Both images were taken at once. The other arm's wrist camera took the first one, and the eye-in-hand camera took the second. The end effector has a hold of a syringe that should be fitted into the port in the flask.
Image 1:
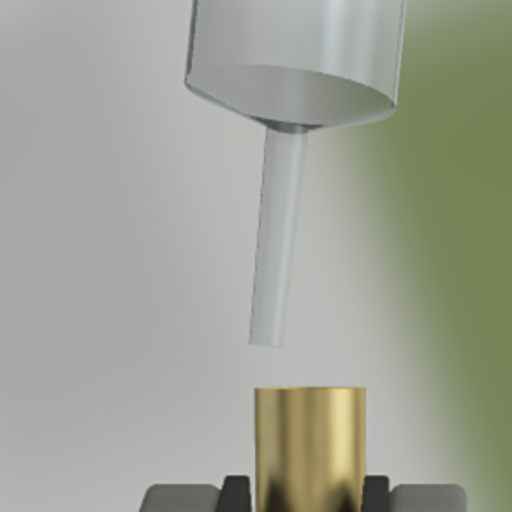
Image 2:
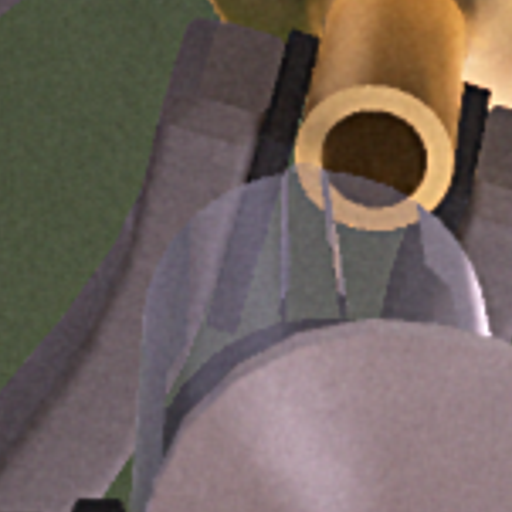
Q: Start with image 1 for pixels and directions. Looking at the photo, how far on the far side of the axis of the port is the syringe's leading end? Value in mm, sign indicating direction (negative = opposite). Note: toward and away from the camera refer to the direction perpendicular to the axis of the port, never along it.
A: -1
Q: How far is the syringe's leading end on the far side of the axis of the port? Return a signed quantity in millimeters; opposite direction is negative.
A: -1
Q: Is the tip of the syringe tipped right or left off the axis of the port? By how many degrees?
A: Left, 6°
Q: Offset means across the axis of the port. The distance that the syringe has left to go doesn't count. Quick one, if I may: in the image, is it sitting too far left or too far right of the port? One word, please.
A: left
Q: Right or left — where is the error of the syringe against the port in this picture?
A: Left
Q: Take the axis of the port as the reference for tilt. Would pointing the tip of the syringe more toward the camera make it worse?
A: Yes
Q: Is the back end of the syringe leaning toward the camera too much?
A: No
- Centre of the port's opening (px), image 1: [310, 387]
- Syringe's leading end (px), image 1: [265, 345]
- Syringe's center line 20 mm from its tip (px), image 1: [287, 134]
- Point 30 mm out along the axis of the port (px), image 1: [307, 65]
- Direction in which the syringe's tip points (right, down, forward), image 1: [-0.10, 1.00, -0.01]
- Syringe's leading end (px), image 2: [305, 185]
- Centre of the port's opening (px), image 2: [374, 159]
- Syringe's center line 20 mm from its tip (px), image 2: [313, 307]
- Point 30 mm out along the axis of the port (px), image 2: [335, 373]
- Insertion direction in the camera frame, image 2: [0.01, -0.52, 0.86]
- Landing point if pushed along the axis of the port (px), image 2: [310, 160]
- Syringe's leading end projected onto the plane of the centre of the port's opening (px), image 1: [266, 388]
